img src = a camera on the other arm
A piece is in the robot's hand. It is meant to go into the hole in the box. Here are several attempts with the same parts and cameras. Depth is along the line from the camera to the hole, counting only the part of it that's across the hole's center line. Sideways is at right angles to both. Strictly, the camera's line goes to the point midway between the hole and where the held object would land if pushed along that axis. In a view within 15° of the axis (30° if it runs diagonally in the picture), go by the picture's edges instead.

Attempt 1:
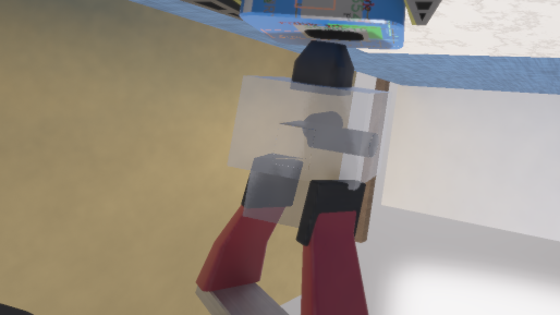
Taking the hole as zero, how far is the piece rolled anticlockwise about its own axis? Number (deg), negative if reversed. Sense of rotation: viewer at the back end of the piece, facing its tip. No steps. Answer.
17

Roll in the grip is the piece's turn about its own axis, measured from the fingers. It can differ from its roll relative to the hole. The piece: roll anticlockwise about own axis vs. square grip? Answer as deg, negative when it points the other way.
-31

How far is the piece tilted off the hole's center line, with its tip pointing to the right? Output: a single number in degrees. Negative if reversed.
3

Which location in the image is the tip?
[328, 42]

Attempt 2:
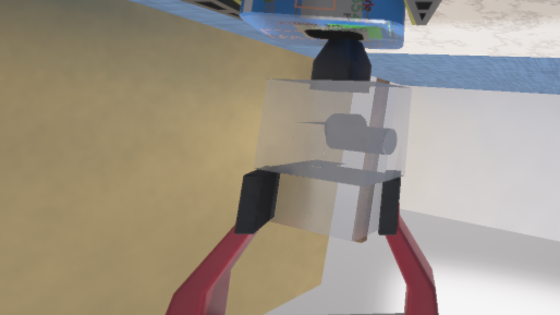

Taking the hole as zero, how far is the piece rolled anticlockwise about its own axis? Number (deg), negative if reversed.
31

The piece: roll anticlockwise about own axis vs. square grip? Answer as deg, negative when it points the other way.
31

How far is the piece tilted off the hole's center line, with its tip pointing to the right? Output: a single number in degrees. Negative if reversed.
1

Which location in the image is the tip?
[345, 41]

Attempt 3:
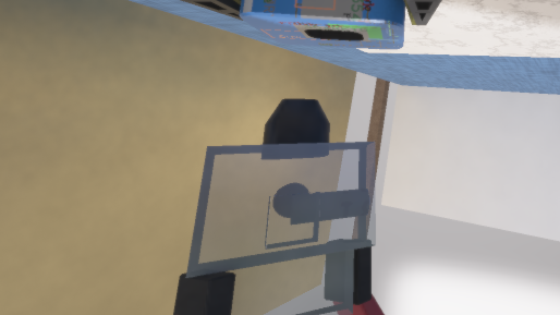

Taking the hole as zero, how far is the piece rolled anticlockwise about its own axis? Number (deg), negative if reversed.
-19

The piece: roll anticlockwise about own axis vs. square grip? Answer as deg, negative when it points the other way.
27

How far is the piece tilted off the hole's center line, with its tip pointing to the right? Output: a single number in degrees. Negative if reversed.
-2

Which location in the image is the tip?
[299, 101]

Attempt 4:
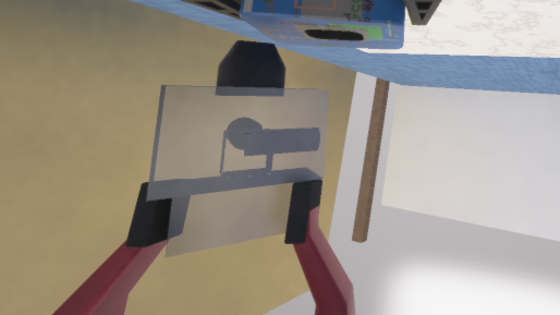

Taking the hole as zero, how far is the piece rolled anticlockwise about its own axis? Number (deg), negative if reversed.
-28

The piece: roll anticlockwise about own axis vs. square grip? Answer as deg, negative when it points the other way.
-29

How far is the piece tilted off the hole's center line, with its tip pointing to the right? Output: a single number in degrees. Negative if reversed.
-2

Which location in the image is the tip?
[255, 43]

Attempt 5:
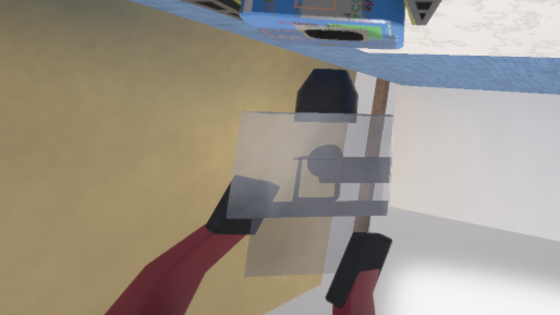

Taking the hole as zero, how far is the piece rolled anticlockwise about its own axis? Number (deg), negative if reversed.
0

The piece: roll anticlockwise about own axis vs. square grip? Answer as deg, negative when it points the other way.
-28

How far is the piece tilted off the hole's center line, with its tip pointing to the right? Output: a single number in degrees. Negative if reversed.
0

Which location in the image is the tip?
[331, 70]

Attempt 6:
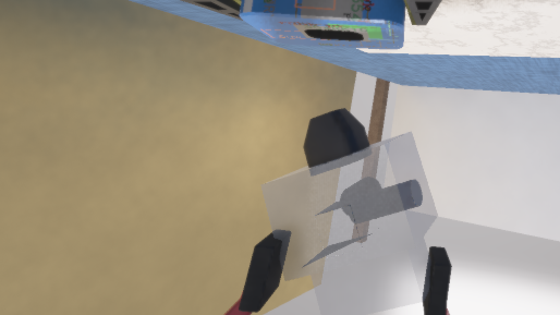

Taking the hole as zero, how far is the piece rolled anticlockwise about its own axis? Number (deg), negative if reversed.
24

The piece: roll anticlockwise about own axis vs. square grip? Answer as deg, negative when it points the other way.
23

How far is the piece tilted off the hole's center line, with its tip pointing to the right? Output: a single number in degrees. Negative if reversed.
-20

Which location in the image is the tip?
[327, 113]

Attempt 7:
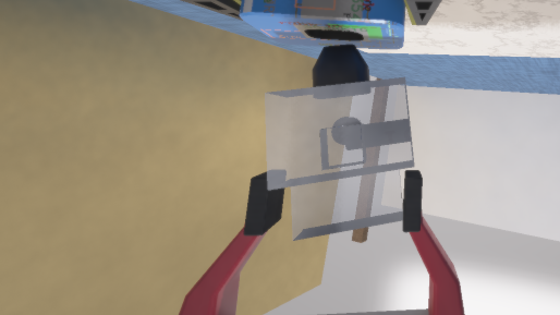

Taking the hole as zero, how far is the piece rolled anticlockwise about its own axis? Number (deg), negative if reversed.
0

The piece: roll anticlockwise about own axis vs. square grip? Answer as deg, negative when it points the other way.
0

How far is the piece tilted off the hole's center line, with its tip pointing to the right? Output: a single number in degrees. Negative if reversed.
-9

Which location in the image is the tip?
[339, 47]

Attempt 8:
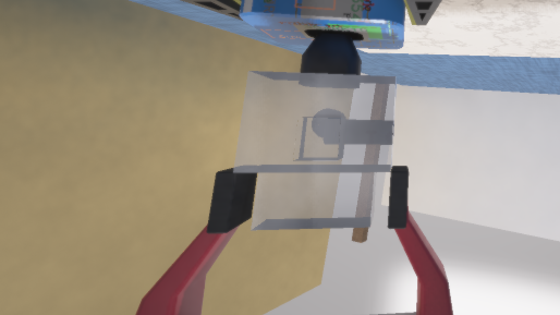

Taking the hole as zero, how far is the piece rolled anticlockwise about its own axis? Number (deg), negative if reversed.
0

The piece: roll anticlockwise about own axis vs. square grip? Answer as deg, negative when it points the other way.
0

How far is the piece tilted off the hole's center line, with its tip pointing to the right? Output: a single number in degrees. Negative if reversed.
0

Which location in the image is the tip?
[335, 36]
